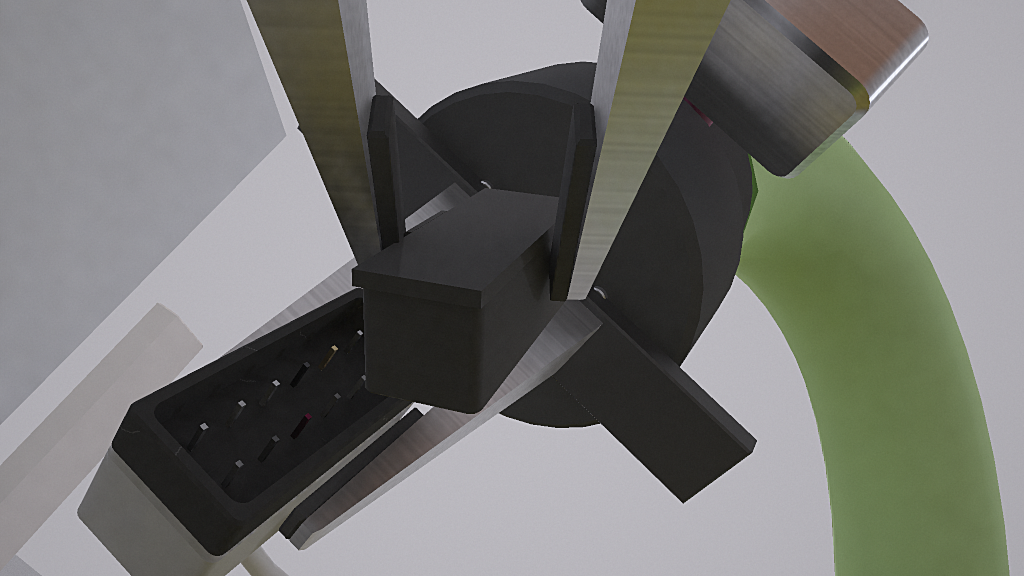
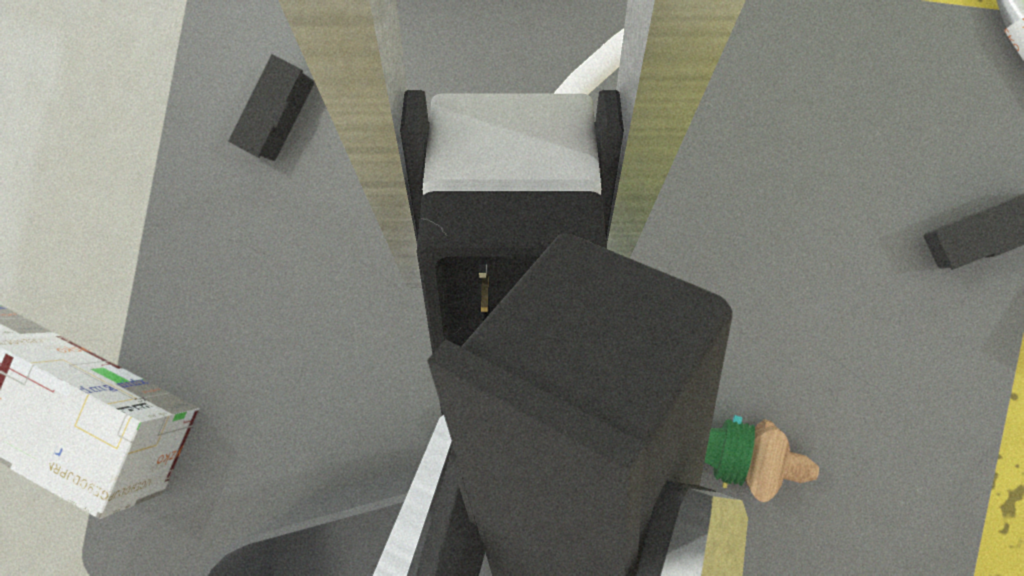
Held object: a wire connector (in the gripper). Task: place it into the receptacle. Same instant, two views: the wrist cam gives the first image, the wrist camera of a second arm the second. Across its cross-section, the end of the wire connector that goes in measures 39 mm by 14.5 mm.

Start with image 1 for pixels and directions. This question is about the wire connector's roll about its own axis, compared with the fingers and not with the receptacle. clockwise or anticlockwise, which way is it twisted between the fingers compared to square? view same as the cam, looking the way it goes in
clockwise
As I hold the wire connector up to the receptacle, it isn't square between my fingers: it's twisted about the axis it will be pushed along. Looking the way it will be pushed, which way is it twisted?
Clockwise
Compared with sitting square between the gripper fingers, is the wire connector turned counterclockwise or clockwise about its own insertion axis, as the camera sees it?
Clockwise
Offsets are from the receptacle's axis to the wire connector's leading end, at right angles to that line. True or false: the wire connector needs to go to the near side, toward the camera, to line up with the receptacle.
True
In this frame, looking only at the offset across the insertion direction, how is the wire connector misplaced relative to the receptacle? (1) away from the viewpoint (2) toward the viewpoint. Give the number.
1
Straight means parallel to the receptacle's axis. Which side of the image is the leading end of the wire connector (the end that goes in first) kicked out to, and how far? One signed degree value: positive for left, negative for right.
-34°
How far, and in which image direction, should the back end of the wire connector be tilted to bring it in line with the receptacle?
34° to the right
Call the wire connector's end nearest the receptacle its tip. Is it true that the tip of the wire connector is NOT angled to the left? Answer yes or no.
yes
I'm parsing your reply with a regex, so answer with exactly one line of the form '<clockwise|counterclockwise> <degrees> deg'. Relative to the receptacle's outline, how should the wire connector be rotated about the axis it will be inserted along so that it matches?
clockwise 7 deg
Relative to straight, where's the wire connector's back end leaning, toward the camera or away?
It's leaning away from the camera.
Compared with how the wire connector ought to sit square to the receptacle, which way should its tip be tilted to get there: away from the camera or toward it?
Away from the camera
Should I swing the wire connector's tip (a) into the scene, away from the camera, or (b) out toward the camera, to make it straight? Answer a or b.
a
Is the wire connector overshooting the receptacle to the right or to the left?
right
